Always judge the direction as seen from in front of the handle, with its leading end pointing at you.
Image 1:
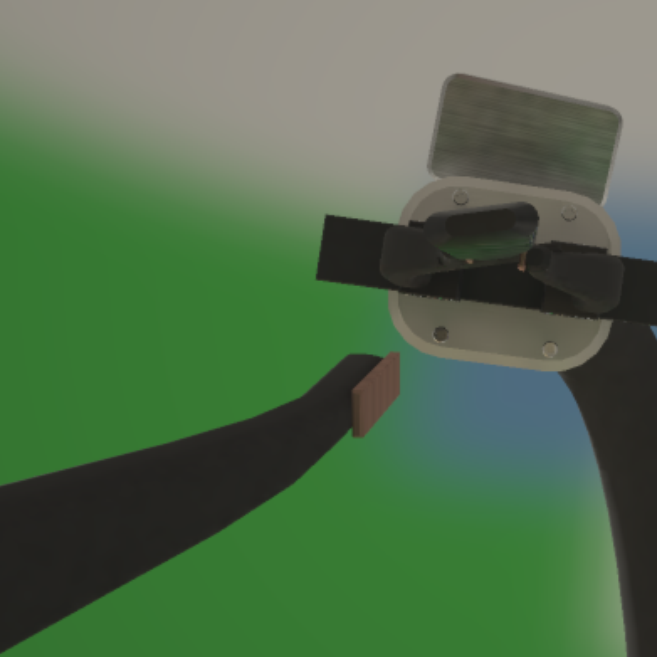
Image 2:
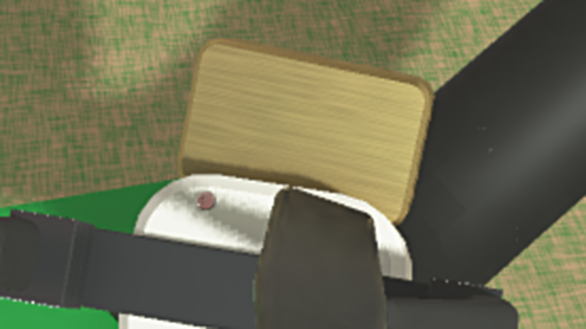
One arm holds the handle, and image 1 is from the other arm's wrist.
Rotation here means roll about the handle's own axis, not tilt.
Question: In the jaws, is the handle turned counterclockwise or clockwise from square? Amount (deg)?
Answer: 16° counterclockwise
